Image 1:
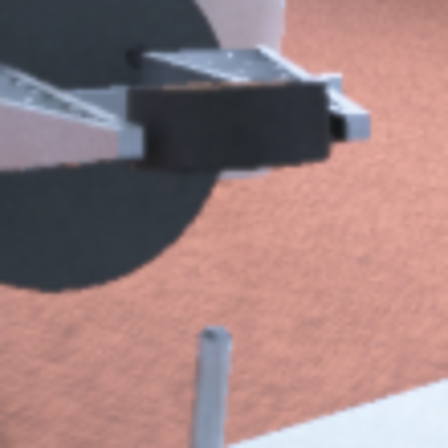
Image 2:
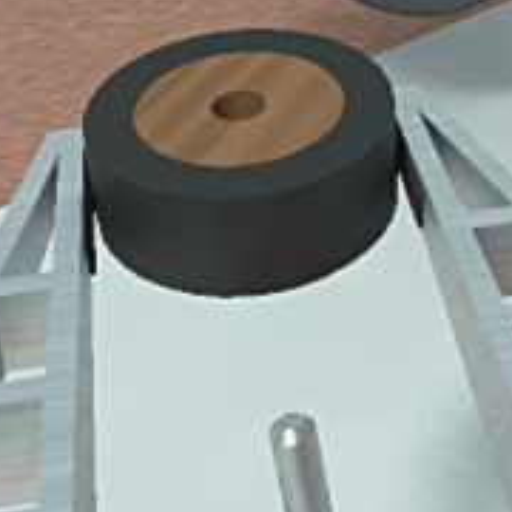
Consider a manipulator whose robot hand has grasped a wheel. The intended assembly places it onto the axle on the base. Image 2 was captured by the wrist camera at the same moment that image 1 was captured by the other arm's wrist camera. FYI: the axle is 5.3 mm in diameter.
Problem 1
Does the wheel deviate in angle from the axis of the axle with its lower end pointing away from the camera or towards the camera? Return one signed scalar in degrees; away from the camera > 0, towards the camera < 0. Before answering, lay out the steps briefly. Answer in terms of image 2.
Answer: If it were straight, the wheel would be seen about 63° from end-on
It's seen about 54° from end-on
Its upper end leans 63 - 54 = 9° towards the camera, so its lower end points away from the camera
So: +9

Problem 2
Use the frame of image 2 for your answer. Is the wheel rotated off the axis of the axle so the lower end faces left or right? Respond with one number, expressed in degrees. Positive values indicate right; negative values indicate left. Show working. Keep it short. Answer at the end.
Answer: Lower end at [249, 204]
10 mm back along its center line: [240, 123]
If it were straight, that would be at [231, 116]
The difference has a component of 7.7 px right
At about 9.99 px/mm, that's 7.7 / 9.99 = 0.8 mm
Its upper end leans asin(0.8 / 10) = 5° that way, so its lower end points left
So: -5

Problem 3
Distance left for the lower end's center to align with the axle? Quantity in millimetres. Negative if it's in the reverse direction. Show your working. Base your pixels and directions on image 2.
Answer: Lower end at [249, 204], axle at [290, 420]
Gap along the axis ≈ 26.0 mm
Pushed straight on, it lands at [291, 414]
Its miss has a component of 2.1 px right
Scale that way ≈ 9.21 px/mm
Offset = 2.1 / 9.21 = 0.2 mm
So: +0.2

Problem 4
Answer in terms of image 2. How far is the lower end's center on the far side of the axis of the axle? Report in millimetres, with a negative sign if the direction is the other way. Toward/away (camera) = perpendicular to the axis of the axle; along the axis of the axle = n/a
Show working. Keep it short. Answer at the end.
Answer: Image 2: lower end at [249, 204], axle at [290, 420]
Image 1: lower end at [230, 163], axle at [215, 328]
Let g be the gap along the axis, d the offset away from image 2's camera, and s the offset to the right in image 2
s ≈ 0.2 mm
In image 2 it looks 21.9 mm out along the axis: 0.82 g + 0.58 d = 21.9
In image 1 it looks 24.4 mm out along the axis: 0.95 g - 0.28 d - 0.1 s = 24.4
Solving: g = 26.0 mm, d = 1.0 mm
So: +1.0

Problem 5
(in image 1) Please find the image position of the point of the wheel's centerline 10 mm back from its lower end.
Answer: [227, 97]

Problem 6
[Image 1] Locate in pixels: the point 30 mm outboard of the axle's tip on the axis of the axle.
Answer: [231, 136]

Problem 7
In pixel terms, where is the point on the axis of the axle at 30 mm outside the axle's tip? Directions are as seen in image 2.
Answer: [241, 174]

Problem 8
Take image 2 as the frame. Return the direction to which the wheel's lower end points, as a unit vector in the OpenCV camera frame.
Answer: [0.05, 0.88, 0.47]

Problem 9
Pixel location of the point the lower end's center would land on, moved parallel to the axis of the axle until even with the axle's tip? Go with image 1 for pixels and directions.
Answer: [216, 330]

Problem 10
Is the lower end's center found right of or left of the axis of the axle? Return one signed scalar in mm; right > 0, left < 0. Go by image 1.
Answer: +0.2
